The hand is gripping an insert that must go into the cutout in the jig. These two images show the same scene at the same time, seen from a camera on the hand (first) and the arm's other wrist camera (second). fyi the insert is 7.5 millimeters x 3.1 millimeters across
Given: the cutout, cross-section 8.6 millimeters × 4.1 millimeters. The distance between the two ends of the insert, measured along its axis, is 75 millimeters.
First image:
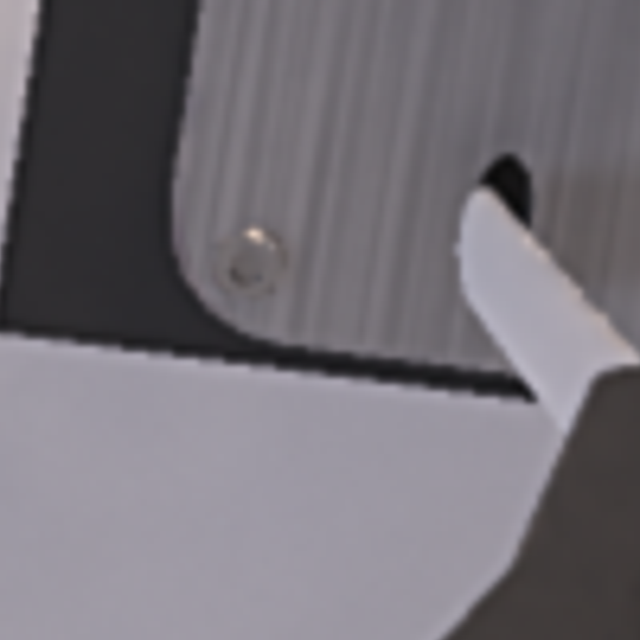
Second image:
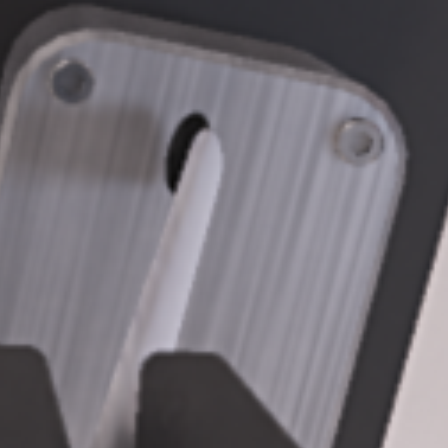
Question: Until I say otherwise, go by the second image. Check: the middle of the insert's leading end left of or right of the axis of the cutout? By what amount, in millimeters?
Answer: 0.9 mm right
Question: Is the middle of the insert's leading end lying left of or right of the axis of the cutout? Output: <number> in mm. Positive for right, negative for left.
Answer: 0.9
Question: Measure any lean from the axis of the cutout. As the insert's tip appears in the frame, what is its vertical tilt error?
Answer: Tip tilted up
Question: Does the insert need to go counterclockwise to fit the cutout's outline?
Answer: No
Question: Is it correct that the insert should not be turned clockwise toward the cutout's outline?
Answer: No
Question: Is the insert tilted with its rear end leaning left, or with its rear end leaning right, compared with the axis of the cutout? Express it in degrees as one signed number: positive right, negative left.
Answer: -12
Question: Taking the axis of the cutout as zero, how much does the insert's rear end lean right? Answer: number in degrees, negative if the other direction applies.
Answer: -12
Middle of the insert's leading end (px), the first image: [483, 251]
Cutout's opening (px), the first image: [499, 219]
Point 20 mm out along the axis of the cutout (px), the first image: [493, 345]
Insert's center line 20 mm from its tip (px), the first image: [546, 329]
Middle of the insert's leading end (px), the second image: [204, 167]
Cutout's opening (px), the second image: [188, 154]
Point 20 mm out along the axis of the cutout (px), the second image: [215, 194]
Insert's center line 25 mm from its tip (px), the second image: [176, 260]
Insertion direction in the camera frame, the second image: [0.09, -0.19, 0.98]
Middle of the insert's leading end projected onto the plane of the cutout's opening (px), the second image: [197, 157]
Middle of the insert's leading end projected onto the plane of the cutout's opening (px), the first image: [485, 217]
